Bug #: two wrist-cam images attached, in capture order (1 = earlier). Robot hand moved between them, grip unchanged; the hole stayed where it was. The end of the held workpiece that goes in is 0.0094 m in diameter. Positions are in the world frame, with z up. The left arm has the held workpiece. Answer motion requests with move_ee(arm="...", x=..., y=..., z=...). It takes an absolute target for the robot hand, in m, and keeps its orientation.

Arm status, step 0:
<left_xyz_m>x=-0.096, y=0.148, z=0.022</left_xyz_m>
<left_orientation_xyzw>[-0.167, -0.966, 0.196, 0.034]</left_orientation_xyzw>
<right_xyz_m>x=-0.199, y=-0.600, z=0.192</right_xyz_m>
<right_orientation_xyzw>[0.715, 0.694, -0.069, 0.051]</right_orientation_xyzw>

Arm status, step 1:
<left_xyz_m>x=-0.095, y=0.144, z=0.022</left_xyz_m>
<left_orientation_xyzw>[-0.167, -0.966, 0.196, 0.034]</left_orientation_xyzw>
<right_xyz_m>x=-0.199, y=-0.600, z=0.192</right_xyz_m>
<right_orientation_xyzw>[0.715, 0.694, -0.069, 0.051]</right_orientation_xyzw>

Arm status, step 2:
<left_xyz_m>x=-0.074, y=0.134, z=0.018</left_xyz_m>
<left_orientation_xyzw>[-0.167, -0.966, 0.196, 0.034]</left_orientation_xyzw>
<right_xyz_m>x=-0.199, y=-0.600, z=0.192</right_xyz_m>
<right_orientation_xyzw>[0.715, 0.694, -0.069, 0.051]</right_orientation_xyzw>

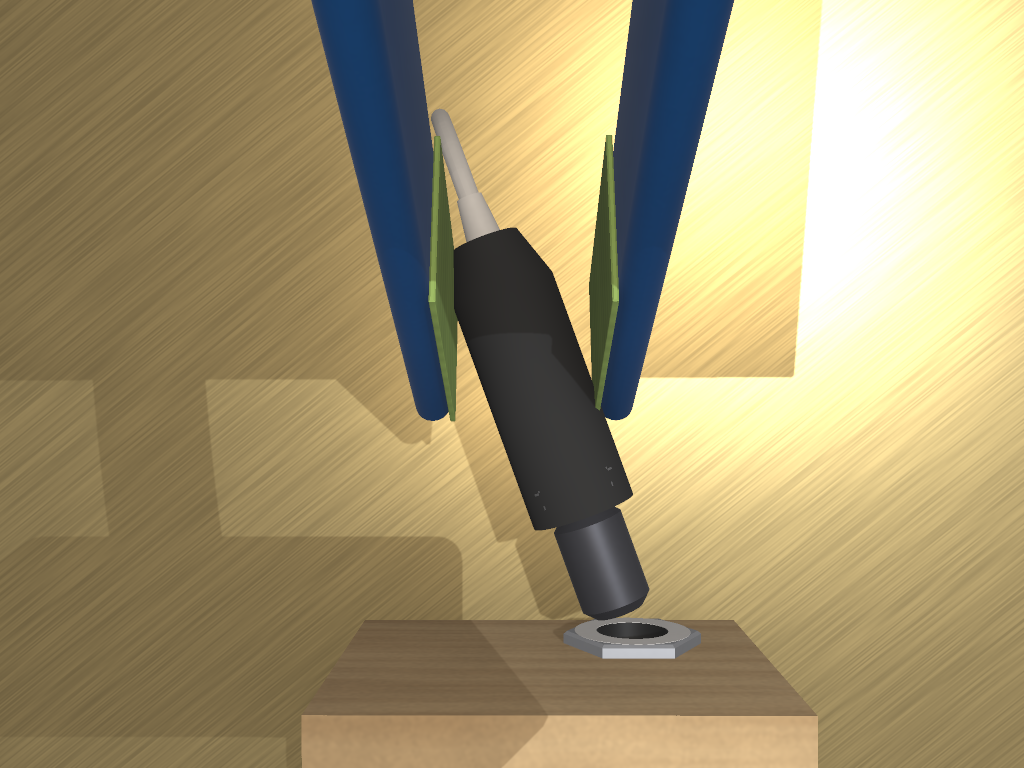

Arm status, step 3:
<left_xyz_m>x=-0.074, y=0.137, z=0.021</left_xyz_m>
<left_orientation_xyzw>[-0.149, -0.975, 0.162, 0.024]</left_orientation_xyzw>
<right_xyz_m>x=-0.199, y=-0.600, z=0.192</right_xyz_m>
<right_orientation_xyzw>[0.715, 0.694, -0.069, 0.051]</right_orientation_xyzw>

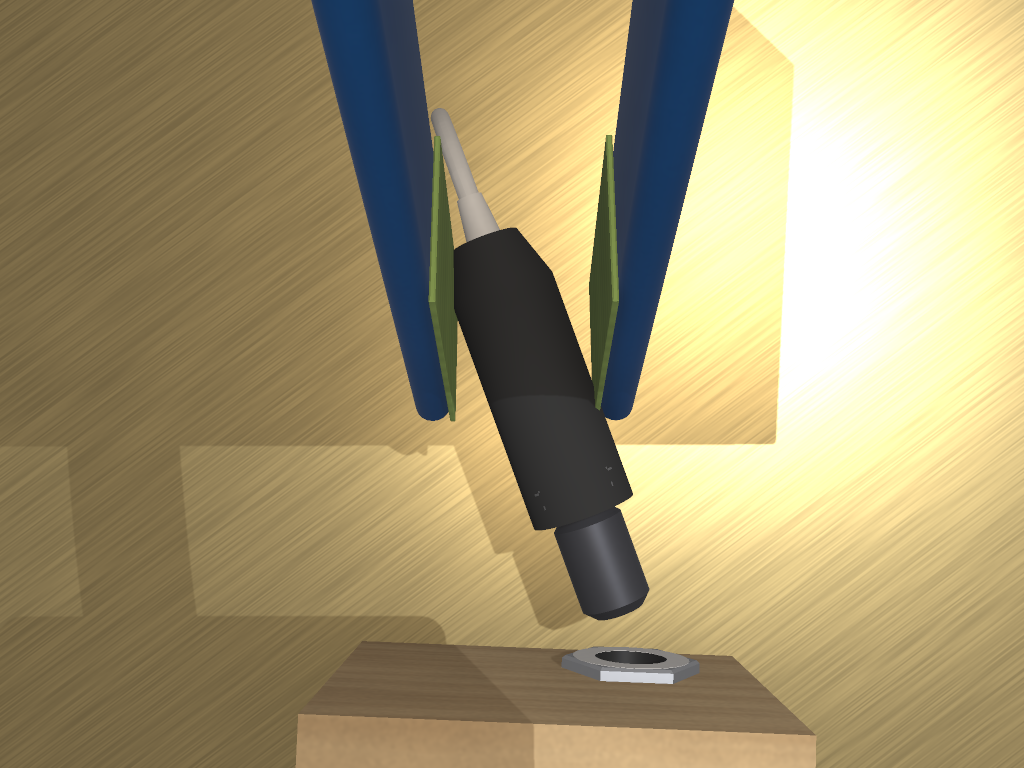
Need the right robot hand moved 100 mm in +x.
move_ee(arm="right", x=-0.099, y=-0.600, z=0.192)
